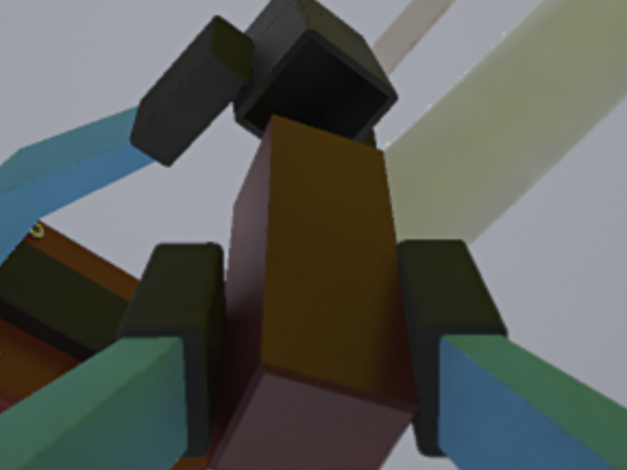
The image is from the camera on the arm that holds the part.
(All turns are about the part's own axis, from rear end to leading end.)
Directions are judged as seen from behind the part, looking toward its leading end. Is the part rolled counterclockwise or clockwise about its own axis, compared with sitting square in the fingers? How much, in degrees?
Clockwise, 22°

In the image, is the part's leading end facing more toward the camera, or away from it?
Away

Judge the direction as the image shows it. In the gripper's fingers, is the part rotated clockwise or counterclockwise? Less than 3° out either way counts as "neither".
Clockwise

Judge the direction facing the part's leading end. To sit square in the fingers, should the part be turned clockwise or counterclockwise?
Clockwise
